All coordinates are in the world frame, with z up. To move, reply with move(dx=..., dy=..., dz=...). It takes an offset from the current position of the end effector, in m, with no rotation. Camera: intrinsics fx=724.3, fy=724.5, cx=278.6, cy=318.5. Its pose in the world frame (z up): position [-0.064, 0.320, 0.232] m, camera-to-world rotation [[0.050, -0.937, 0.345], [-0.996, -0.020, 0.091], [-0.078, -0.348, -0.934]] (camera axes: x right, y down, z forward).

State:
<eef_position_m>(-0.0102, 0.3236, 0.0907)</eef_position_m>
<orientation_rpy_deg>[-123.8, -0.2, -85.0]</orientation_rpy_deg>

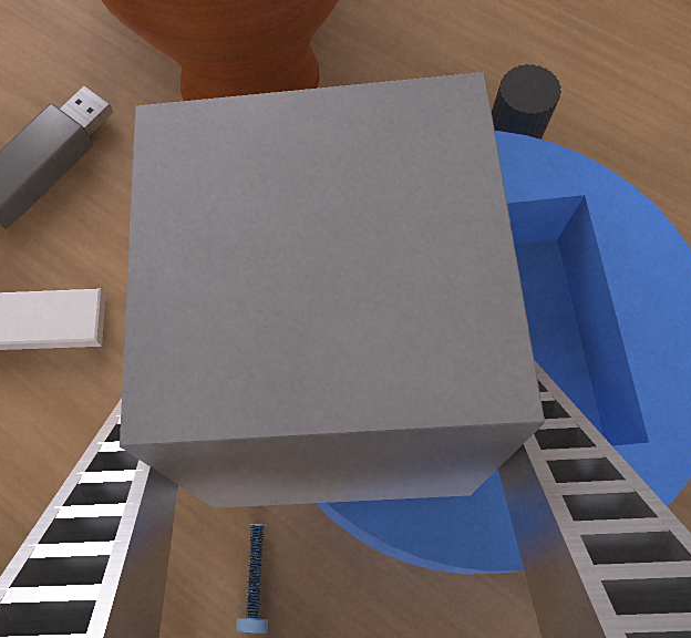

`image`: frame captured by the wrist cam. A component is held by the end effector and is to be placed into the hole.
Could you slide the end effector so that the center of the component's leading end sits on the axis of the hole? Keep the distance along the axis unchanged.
move(dx=0.0149, dy=-0.0342, dz=0.0000)
